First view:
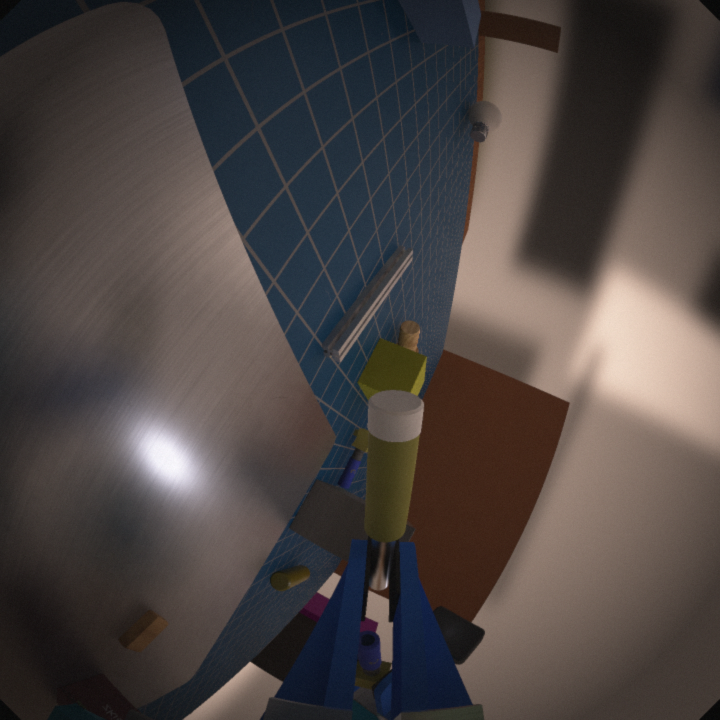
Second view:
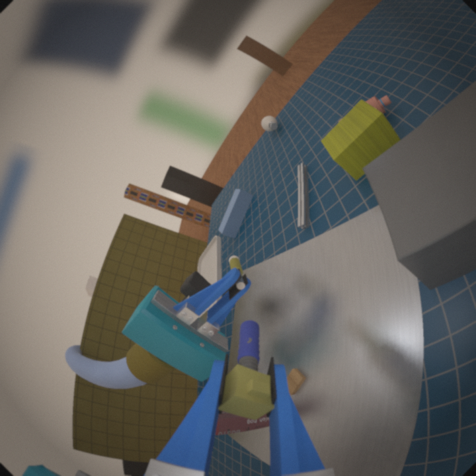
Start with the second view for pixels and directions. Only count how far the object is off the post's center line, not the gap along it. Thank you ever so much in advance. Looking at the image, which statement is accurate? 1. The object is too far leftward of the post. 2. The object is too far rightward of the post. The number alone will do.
1
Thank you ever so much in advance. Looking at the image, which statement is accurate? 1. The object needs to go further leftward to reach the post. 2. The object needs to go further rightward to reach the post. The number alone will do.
2
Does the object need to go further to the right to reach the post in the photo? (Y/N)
Y
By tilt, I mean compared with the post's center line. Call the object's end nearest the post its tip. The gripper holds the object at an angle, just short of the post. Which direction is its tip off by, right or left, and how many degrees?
Right, 10 degrees
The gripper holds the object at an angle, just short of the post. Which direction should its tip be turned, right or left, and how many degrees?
Left, 10 degrees
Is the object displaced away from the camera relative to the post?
Yes
